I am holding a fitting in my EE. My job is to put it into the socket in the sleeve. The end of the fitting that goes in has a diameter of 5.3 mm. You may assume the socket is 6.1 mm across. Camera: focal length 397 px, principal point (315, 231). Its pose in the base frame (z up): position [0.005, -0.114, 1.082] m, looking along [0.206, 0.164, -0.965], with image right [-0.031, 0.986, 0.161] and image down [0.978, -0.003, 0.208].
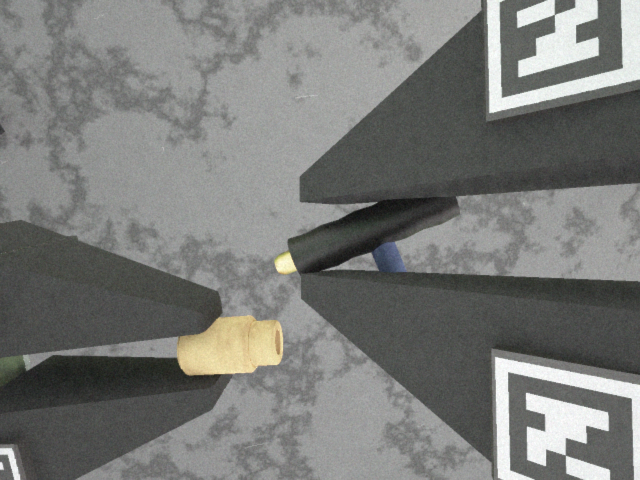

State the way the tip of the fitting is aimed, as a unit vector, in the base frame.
[0.43, -0.88, -0.21]
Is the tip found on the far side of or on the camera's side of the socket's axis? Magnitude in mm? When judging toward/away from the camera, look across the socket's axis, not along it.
camera's side, 8.2 mm
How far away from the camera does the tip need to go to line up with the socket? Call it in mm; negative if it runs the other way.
8.2
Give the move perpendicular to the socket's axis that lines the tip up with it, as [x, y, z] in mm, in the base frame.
[19.5, 3.2, -0.3]
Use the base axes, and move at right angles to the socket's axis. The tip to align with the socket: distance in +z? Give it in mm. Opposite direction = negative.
-0.3
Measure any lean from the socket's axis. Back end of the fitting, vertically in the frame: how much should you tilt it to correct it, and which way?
17°, down
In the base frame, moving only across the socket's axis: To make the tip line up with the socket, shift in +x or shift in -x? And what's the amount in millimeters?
+x, 19.5 mm
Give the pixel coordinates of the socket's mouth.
(278, 341)
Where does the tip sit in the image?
(277, 266)
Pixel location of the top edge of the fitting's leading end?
(275, 259)
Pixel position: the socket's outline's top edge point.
(277, 329)
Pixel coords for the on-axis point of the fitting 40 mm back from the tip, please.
(439, 199)
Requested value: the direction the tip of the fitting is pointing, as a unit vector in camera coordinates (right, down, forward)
[-0.91, 0.38, 0.15]
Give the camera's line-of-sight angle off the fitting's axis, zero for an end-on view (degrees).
75°
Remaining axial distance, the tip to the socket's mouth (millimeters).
2.9 mm
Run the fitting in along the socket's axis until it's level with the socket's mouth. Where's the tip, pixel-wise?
(266, 267)
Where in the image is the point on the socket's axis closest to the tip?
(289, 341)
